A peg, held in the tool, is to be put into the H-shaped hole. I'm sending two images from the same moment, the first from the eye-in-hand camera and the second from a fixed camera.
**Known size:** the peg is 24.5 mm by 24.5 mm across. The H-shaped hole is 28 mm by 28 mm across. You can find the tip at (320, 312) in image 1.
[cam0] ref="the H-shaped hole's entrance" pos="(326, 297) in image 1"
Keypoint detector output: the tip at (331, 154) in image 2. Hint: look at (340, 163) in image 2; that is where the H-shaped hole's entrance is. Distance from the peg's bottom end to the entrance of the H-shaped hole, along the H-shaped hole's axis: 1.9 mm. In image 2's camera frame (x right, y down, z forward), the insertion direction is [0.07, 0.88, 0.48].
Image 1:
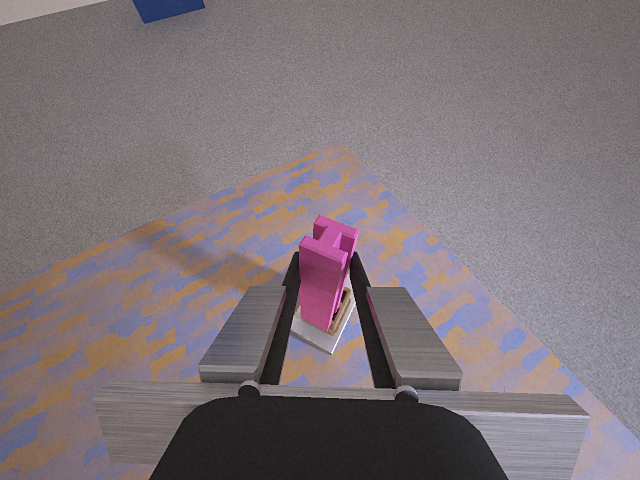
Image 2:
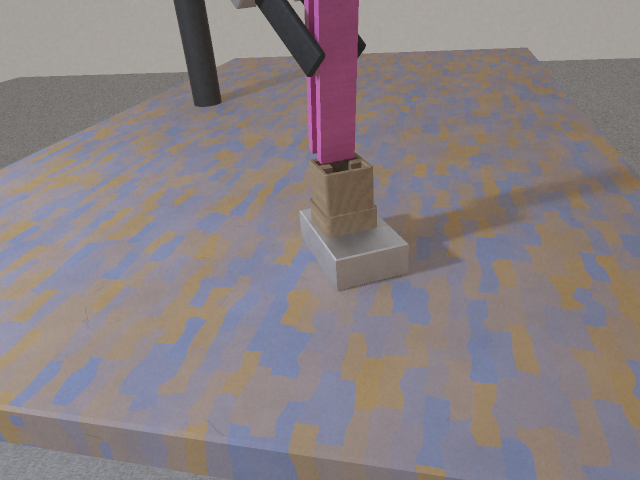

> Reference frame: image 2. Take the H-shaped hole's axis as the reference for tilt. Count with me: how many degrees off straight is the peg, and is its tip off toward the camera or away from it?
8.5 degrees, away from the camera.
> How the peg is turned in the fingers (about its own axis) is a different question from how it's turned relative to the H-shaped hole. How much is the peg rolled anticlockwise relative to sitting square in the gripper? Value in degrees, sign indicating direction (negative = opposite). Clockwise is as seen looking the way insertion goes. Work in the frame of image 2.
-25.2
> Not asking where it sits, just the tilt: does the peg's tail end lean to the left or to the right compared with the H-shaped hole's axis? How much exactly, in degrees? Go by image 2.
3.0° right
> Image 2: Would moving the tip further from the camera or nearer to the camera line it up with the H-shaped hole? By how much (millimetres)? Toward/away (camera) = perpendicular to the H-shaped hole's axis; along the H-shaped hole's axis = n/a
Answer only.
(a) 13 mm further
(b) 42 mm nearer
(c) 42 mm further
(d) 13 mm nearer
d
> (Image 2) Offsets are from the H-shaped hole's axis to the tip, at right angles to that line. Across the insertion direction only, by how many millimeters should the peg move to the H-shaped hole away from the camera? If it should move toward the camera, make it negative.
-13 mm
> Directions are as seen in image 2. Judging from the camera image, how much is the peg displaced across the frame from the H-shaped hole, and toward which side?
6 mm toward the left
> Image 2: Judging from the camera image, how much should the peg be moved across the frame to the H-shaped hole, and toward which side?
6 mm toward the right
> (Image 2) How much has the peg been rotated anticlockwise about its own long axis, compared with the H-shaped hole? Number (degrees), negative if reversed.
2.0
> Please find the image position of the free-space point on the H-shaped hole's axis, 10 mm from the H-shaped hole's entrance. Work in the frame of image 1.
(326, 294)
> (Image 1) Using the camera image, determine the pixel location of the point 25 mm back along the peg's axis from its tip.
(321, 299)
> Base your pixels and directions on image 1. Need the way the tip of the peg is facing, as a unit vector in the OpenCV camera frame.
[-0.02, 0.63, 0.78]
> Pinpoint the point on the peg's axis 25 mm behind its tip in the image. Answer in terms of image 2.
(331, 121)
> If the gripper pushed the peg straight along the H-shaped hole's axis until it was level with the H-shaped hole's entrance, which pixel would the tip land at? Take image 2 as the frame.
(331, 157)
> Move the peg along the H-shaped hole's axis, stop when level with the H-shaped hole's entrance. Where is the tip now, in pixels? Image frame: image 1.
(320, 312)
